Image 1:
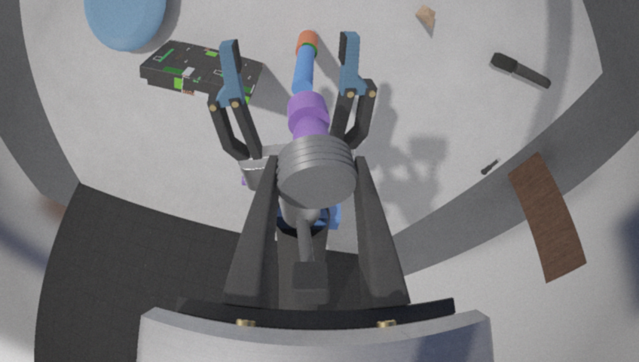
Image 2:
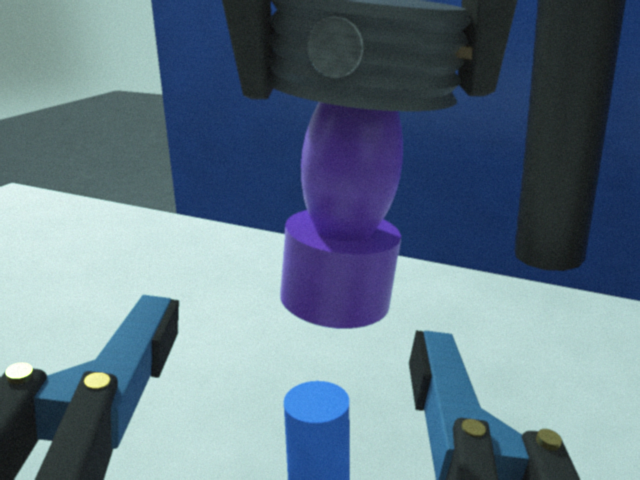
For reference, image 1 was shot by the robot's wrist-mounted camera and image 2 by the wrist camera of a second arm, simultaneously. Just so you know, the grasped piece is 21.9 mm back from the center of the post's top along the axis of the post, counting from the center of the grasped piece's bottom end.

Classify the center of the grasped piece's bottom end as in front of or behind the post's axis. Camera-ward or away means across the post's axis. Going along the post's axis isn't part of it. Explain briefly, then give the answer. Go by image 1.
Image 1: leading end at x=306, y=106, post at x=302, y=88
Image 2: leading end at x=334, y=300, post at x=316, y=400
Let g be the gap along the axis, d the offset away from image 1's camera, and s the offset to the right in image 1
s ≈ 3.7 mm
In image 1 it looks 9.4 mm out along the axis: 0.53 g + 0.85 d - 0.02 s = 9.4
In image 2 it looks 18.4 mm out along the axis: 0.79 g - 0.61 d - 0.09 s = 18.4
Solving: g = 21.8 mm, d = -2.5 mm
So: in front

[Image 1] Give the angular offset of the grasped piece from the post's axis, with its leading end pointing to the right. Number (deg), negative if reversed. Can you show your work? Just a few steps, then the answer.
Leading end at x=306, y=106
50 mm back along its center line: x=317, y=181
If it were straight, that would be at x=302, y=182
The difference has a component of 15.0 px to the right
At about 2.54 px/mm, that's 15.0 / 2.54 = 5.9 mm
Its rear end leans asin(5.9 / 50) = 7° that way, so its leading end points to the left
So: -7

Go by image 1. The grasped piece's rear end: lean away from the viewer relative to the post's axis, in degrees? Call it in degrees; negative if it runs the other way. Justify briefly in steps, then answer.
If it were straight, the grasped piece would be seen about 36° from end-on
It's seen about 36° from end-on
Its rear end leans 36 - 36 = 0°
So: 0

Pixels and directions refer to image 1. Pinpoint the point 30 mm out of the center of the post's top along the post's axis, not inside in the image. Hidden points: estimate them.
x=298, y=118

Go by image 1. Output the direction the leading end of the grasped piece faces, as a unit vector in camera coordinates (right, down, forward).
[-0.12, -0.80, 0.59]

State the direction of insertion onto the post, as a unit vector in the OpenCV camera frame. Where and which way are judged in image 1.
[0.00, -0.81, 0.59]

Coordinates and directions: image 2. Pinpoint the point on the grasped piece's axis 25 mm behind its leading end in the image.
x=349, y=175

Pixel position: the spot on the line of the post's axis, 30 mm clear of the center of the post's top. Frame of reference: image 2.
x=312, y=267

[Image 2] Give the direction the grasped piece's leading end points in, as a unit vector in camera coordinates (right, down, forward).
[-0.10, 0.91, 0.40]

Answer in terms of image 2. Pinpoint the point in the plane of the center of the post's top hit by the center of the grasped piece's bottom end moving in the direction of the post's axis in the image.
x=335, y=394

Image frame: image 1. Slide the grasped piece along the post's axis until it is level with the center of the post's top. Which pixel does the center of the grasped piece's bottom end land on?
x=308, y=86
